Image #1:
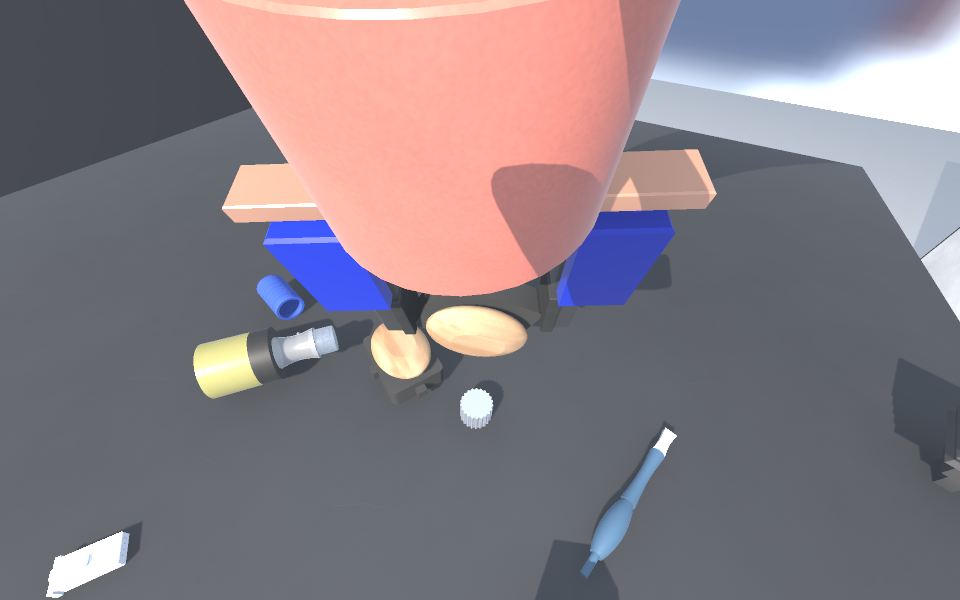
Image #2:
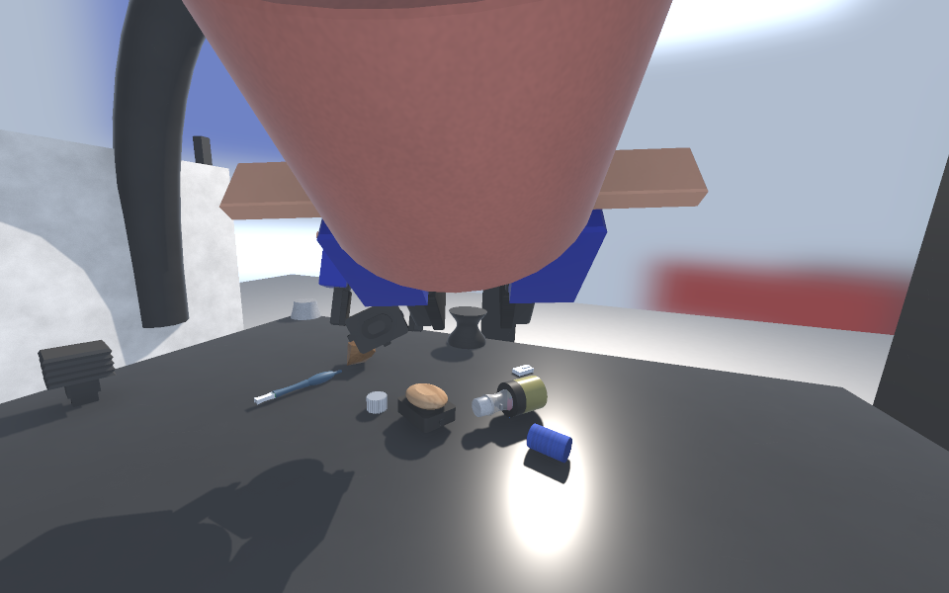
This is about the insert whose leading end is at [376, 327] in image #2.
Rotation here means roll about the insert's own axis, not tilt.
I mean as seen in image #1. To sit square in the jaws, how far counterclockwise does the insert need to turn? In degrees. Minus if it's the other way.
31
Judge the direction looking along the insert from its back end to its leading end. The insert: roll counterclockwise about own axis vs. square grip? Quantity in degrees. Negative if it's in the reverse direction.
-31
